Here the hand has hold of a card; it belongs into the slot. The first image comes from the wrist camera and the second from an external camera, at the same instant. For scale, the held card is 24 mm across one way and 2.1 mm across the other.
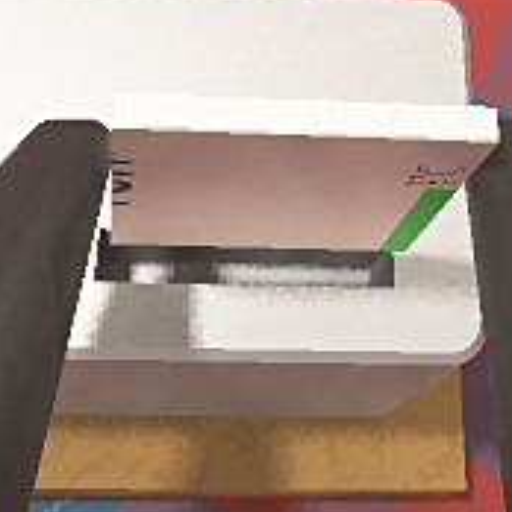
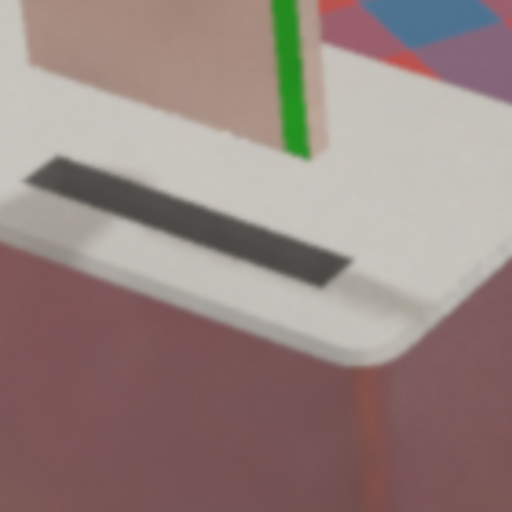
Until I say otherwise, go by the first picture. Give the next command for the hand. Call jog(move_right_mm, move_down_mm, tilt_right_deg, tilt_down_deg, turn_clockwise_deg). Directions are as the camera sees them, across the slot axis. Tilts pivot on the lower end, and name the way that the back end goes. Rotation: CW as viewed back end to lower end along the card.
jog(-0.2, 0.0, 0, 0, 0)
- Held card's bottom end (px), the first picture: [260, 234]
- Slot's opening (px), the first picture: [247, 258]
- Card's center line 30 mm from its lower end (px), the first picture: [304, 126]
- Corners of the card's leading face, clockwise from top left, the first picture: [112, 216], [404, 224], [405, 251], [109, 244]
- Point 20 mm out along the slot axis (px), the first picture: [270, 202]
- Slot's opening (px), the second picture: [186, 220]
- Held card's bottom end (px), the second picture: [177, 108]
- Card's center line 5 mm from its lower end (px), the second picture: [171, 47]
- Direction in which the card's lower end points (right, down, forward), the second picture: [-0.06, 0.81, 0.58]
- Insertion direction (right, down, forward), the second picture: [-0.06, 0.81, 0.58]
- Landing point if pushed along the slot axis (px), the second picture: [189, 221]
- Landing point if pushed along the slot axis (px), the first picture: [249, 258]
